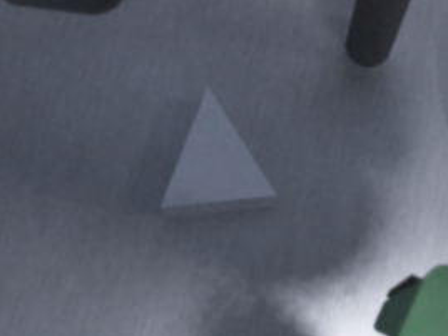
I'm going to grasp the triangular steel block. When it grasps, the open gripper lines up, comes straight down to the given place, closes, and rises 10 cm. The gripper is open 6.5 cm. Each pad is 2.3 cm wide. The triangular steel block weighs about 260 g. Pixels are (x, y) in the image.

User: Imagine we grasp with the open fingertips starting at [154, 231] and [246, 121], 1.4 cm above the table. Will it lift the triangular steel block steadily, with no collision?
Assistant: Yes
